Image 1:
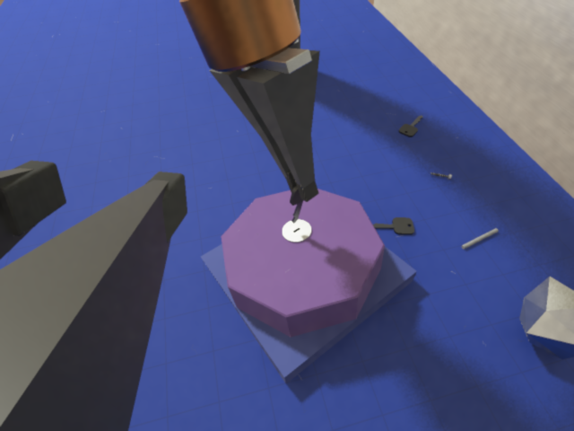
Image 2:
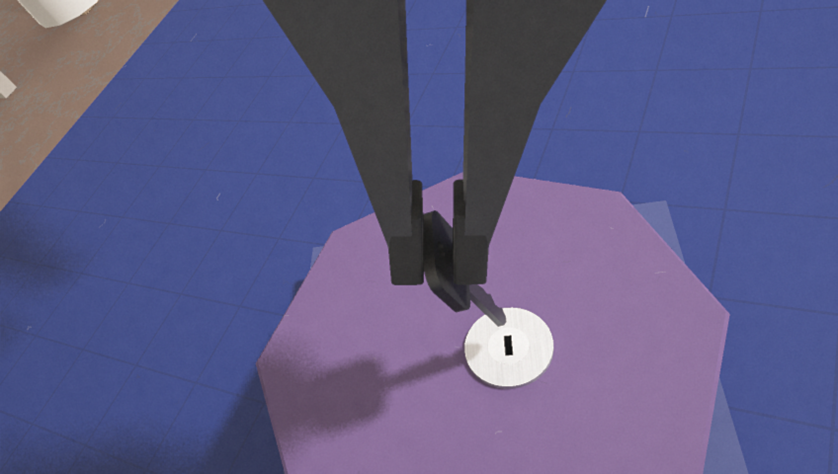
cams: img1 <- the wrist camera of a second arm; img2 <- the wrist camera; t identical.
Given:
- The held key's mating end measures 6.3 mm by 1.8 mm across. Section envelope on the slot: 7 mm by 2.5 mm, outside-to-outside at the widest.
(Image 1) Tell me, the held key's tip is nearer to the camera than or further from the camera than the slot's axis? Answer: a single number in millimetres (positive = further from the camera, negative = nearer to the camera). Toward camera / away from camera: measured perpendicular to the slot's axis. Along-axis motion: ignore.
-1.0
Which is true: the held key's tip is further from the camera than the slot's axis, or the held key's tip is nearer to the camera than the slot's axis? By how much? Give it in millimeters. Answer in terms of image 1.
nearer, 1.0 mm
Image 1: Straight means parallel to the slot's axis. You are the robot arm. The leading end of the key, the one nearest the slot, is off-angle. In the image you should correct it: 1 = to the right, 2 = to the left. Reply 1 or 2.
1
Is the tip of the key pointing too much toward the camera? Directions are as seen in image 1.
No
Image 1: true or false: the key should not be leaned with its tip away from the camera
true
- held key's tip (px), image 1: (293, 222)
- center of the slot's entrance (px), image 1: (296, 230)
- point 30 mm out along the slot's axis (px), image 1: (293, 206)
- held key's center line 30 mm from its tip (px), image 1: (299, 200)
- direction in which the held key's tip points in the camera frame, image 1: [-0.15, 0.60, 0.78]
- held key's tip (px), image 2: (503, 319)
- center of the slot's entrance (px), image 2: (508, 345)
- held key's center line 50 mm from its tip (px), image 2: (428, 243)
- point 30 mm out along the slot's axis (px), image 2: (495, 290)
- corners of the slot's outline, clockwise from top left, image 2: (503, 335), (511, 334), (513, 355), (505, 356)
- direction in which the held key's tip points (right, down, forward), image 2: [0.44, 0.44, 0.78]
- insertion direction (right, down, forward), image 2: [0.21, 0.61, 0.77]
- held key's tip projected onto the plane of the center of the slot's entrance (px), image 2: (507, 339)
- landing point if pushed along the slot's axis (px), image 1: (294, 231)
